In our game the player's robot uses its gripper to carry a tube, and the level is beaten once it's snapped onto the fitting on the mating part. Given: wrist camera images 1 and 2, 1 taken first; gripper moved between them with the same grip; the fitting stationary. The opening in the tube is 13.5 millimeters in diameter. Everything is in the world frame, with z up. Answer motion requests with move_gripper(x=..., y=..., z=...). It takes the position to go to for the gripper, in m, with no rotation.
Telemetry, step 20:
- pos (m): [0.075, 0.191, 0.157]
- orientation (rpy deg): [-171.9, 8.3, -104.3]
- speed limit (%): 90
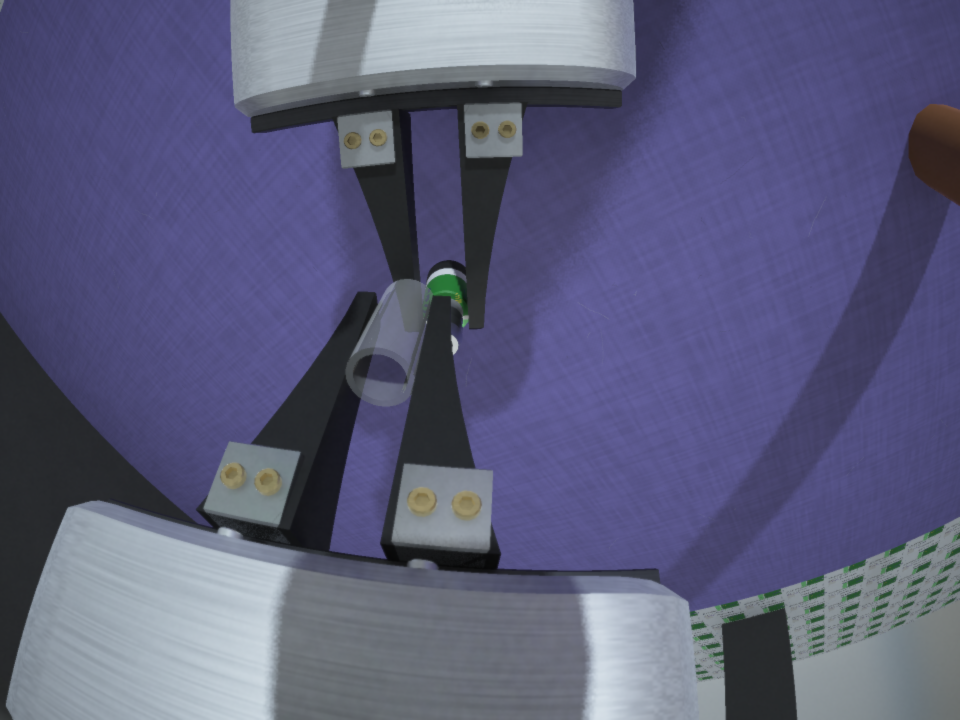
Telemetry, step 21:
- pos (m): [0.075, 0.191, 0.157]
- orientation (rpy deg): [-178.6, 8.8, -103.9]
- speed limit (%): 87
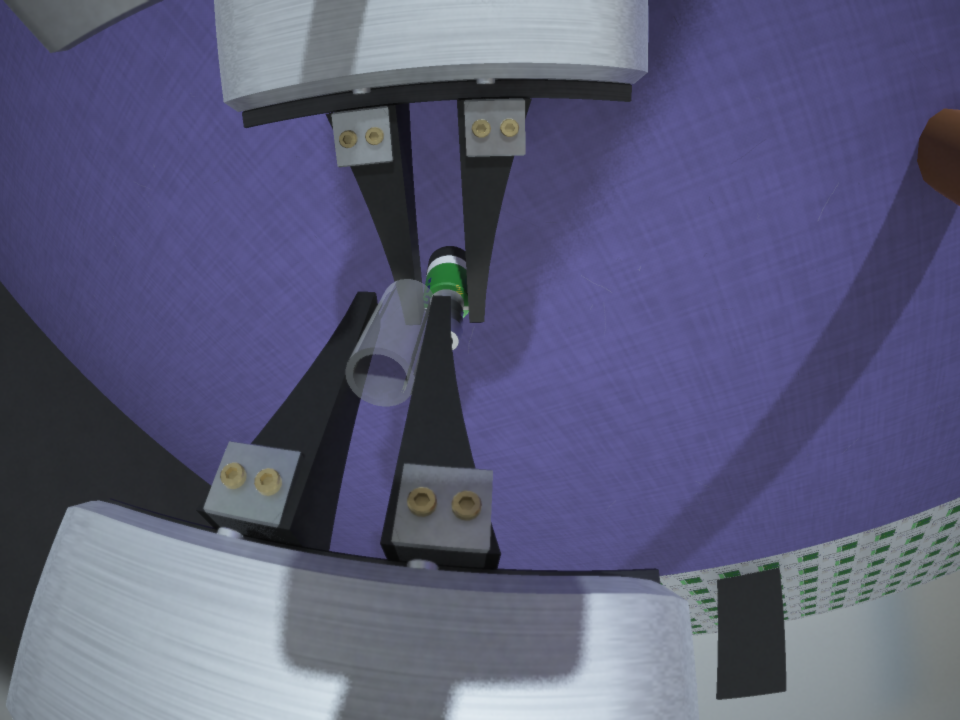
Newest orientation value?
[-178.6, 8.8, -103.9]
